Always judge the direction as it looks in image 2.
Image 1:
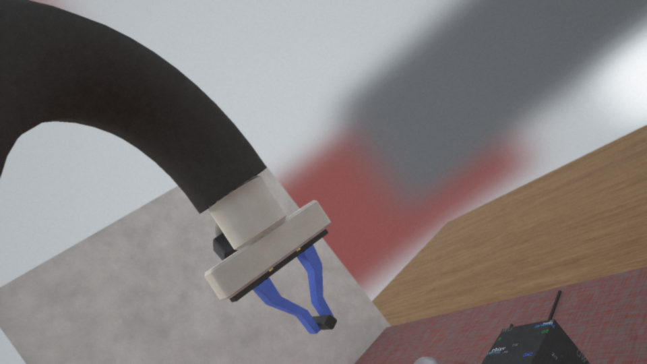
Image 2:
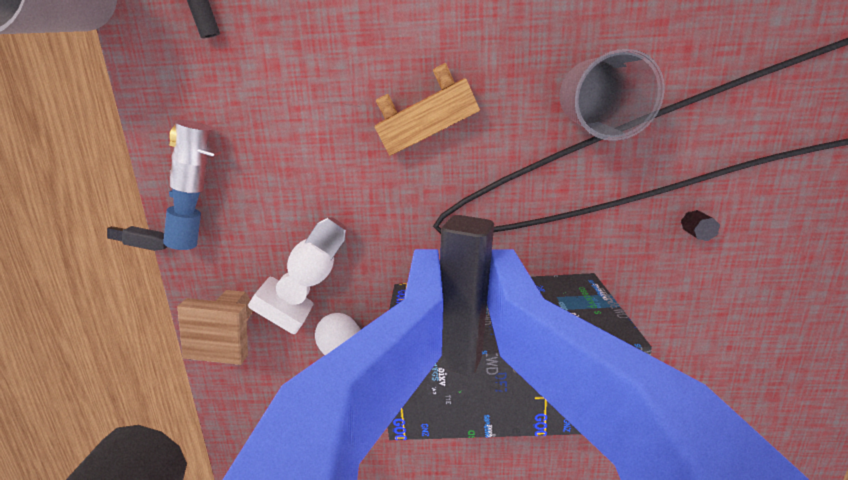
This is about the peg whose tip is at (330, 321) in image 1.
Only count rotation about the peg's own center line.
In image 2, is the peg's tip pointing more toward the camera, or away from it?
Away

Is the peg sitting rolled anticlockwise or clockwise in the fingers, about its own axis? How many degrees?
Clockwise, 22 degrees
